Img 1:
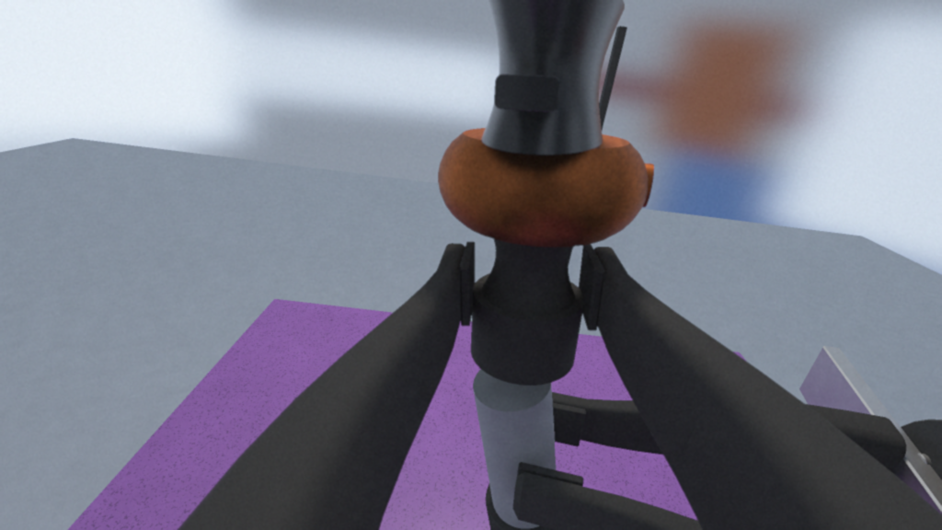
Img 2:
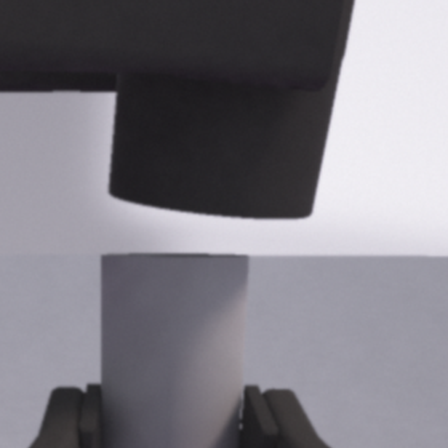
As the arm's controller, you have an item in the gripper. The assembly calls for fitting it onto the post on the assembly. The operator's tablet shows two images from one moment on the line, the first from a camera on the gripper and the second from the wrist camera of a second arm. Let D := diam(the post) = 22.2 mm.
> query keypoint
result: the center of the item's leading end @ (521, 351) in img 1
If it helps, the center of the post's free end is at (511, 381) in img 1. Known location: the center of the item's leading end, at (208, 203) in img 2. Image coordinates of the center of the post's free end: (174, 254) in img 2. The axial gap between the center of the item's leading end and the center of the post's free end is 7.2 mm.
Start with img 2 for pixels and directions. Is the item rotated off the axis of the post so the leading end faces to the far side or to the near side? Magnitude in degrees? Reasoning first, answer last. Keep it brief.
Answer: If it were straight, the item would be seen about 92° from end-on
It's seen about 84° from end-on
Its tail end leans 92 - 84 = 8° to the near side, so its leading end points to the far side
=> far side, 8°

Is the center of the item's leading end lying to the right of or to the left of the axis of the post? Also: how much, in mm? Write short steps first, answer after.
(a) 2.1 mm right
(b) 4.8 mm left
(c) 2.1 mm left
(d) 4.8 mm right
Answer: Leading end at (208, 203), post at (174, 254)
Gap along the axis ≈ 7.2 mm
Pushed straight on, it lands at (206, 255)
Its miss has a component of 32.7 px right
Scale that way ≈ 6.77 px/mm
Offset = 32.7 / 6.77 = 4.8 mm
=> d

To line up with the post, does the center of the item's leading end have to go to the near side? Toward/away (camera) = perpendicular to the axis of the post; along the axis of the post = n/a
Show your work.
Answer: Img 2: leading end at (208, 203), post at (174, 254)
Img 1: leading end at (521, 351), post at (511, 381)
Let g be the gap along the axis, d the offset away from img 2's camera, and s the offset to the right in img 2
s ≈ 4.8 mm
In img 2 it looks 7.2 mm out along the axis: 1.0 g + 0.03 d = 7.2
In img 1 it looks 3.9 mm across the axis (right is positive): -0.94 d + 0.33 s = 3.9
Solving: g = 7.3 mm, d = -2.5 mm
=> no

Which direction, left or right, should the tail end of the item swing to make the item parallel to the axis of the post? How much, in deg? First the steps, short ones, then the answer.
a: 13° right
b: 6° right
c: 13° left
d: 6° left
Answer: Leading end at (208, 203)
10 mm back along its center line: (219, 127)
If it were straight, that would be at (211, 128)
The difference has a component of 7.5 px right
At about 7.28 px/mm, that's 7.5 / 7.28 = 1.0 mm
Its tail end leans asin(1.0 / 10) = 6° that way, so its leading end points left
=> d
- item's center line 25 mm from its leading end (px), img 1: (530, 271)
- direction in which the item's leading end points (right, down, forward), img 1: [-0.04, 0.91, 0.42]
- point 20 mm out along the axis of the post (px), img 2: (177, 109)
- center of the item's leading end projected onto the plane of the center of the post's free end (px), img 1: (523, 371)

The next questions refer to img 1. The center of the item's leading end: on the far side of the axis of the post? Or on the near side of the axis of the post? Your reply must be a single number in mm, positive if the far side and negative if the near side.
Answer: 3.8

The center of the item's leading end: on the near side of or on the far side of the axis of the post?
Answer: far side
